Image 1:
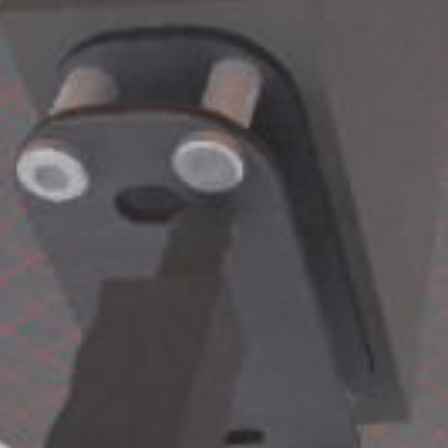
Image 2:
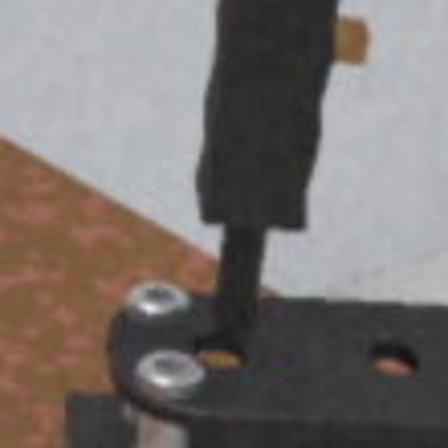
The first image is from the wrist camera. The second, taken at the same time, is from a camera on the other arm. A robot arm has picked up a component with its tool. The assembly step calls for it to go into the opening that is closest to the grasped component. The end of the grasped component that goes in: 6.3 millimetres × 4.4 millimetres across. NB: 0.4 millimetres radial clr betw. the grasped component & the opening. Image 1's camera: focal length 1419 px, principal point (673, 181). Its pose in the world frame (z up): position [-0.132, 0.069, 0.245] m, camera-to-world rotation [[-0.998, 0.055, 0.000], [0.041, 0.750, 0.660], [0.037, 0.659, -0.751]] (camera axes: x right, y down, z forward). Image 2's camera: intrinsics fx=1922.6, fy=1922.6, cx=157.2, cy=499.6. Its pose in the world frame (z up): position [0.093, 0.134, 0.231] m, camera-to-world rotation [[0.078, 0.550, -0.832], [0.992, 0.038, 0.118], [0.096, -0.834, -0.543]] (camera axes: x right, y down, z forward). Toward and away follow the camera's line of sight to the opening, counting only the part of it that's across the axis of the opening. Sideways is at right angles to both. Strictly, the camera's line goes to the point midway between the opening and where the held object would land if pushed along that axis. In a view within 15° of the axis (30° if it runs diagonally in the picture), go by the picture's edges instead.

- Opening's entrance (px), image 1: (150, 205)
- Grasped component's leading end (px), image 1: (204, 222)
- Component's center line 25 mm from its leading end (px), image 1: (147, 419)
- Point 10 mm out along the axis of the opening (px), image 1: (125, 275)
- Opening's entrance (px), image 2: (220, 349)
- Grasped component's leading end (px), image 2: (232, 316)
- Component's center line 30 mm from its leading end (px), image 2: (273, 40)
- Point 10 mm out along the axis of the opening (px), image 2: (231, 261)
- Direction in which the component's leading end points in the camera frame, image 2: [-0.11, 0.84, 0.54]
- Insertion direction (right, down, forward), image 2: [-0.10, 0.83, 0.54]
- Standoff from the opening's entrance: 1.2 mm
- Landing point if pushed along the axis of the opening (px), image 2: (231, 326)
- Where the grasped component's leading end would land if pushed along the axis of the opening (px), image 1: (207, 215)
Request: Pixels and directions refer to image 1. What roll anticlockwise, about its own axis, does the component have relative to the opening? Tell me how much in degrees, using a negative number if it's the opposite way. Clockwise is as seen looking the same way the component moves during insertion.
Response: -2
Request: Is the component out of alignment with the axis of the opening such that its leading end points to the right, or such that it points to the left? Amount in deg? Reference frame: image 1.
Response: Left, 1°
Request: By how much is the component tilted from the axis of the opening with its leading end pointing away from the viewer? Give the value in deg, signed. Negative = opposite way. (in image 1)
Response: 0
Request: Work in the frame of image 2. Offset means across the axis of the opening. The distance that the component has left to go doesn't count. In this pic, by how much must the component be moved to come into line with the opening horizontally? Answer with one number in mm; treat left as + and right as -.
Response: +0.9 mm
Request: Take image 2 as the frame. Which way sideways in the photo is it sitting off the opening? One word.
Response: right
